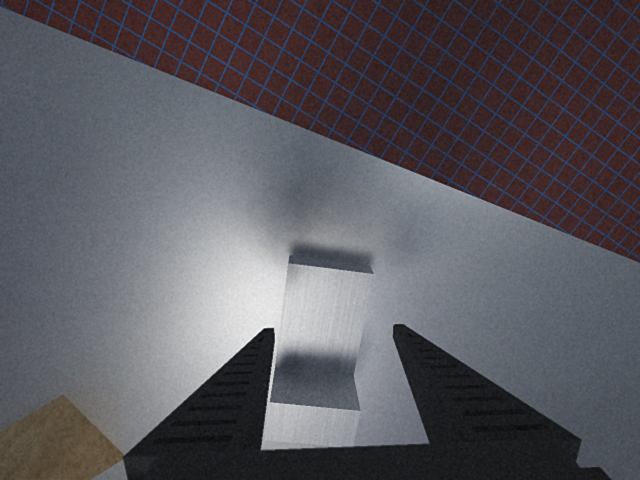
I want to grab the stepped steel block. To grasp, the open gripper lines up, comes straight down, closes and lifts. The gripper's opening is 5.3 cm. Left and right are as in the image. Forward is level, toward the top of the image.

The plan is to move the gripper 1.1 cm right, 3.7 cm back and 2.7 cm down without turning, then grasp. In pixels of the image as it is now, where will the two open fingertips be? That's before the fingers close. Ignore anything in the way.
(301, 365) and (396, 362)

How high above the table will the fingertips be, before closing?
1.2 cm

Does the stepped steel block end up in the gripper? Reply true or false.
false
